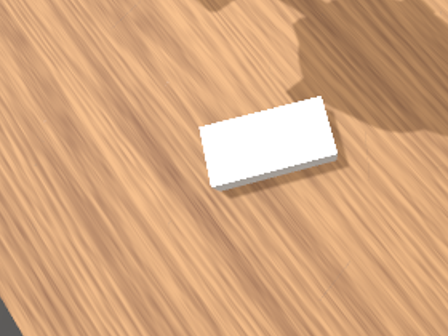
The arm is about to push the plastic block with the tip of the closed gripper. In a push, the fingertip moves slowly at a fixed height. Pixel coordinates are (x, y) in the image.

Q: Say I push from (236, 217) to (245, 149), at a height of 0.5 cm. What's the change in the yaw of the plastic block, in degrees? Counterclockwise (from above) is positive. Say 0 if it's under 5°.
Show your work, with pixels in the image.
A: In the image, it goes mostly up.
The center of mass is at (270, 144).
The push's line passes left of the center of mass.
Pushing up, left of the center of mass, turns it clockwise.
Answer: -34
